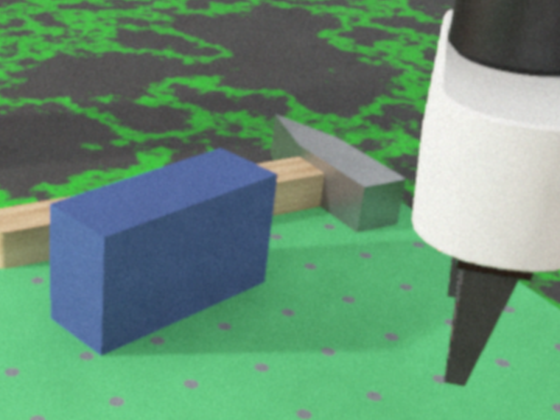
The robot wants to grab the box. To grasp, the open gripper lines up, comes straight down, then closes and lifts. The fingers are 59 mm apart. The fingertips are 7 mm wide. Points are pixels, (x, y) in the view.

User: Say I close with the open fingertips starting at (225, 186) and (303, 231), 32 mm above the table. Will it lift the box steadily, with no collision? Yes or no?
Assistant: No
